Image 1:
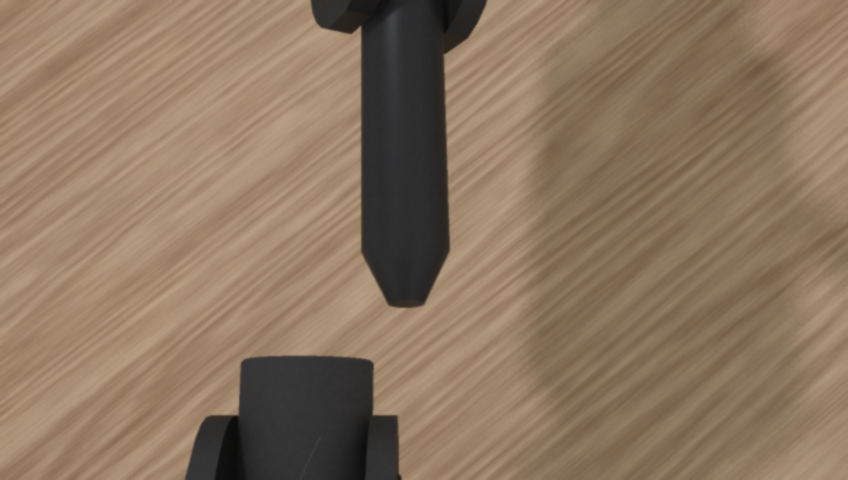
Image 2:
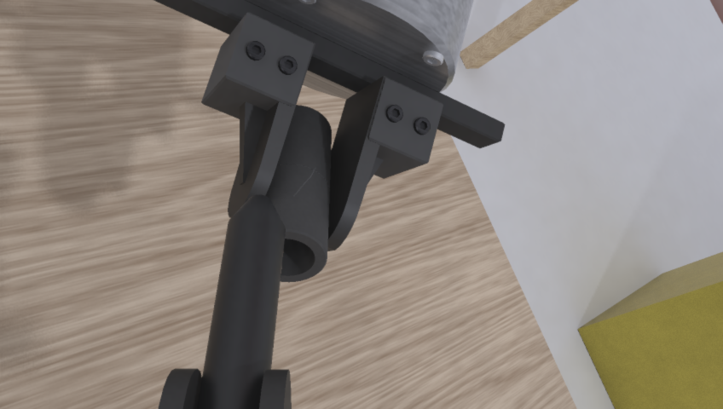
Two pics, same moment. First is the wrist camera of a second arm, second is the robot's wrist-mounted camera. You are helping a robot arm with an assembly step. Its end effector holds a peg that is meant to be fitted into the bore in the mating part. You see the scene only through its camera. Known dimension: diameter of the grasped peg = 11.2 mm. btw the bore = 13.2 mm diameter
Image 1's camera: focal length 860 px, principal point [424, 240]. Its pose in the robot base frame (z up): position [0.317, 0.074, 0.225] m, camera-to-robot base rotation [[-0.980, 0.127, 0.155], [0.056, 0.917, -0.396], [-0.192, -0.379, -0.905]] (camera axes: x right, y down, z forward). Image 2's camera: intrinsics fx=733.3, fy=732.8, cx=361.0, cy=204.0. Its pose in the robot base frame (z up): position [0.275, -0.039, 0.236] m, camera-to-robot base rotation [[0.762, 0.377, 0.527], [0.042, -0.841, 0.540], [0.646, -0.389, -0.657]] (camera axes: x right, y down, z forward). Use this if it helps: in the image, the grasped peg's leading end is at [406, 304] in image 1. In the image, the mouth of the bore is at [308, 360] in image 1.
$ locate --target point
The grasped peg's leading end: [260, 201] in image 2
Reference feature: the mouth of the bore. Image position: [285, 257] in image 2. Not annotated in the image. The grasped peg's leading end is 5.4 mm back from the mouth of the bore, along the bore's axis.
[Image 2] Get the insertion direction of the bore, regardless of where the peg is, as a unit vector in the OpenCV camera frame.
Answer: [0.00, -0.72, 0.69]
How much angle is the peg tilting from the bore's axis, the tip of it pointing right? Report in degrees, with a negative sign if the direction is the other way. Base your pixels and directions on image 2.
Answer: 0.5
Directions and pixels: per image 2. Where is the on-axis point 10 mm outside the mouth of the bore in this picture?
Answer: [282, 293]
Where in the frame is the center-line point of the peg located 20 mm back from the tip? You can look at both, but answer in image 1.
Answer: [404, 152]
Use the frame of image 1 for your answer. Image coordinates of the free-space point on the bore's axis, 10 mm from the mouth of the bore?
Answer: [309, 291]
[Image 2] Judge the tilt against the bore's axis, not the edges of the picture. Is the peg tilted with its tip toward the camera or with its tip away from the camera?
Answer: It's tilted 4.7° with its tip toward the camera.
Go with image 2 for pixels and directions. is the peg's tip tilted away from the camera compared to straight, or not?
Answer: no
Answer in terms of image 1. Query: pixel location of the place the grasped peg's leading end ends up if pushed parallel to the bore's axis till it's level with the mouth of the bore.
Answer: [406, 348]
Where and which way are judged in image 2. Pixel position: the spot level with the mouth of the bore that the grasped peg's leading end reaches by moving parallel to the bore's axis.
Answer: [262, 182]
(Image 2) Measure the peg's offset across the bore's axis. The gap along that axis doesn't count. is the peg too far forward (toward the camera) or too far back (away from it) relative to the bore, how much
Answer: too far forward, 23.2 mm
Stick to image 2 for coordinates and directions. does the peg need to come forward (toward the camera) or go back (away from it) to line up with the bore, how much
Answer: back, 23.2 mm
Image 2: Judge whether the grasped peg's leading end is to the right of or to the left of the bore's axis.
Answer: left
